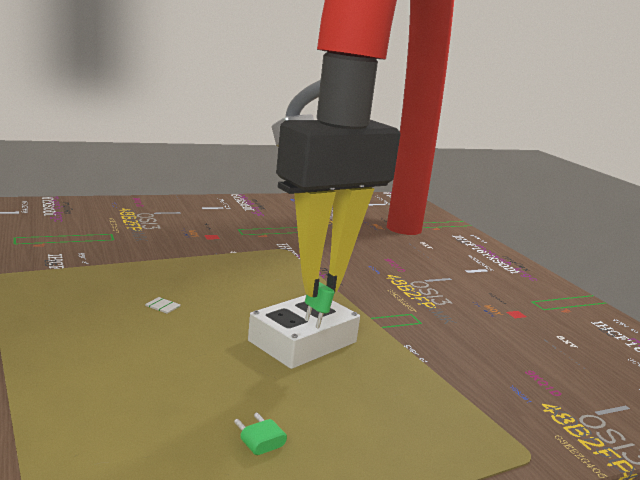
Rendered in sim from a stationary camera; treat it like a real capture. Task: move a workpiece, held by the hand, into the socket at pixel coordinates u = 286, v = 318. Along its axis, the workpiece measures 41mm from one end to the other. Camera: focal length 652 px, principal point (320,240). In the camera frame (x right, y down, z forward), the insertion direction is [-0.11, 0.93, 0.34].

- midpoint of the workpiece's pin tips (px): (311,324)
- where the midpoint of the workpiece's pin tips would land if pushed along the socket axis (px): (310,334)
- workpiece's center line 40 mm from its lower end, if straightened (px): (316,288)
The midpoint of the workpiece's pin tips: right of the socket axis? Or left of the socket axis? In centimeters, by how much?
right, 2.66 cm
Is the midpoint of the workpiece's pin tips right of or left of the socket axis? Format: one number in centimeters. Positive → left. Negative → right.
-2.66
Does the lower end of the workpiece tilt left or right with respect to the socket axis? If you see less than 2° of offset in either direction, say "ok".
left
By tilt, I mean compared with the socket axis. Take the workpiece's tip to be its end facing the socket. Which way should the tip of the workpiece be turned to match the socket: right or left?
Right
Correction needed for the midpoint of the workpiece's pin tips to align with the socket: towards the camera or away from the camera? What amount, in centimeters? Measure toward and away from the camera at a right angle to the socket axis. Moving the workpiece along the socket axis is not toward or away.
Unclear from this view: probably between 2.40 cm away and 3.40 cm away. A closer look or another angle would help.
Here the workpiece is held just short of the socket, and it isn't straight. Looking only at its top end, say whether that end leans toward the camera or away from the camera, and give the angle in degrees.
Away from the camera, 10°
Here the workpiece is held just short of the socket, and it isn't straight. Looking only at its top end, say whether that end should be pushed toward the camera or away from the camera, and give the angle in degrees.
Toward the camera, 10°
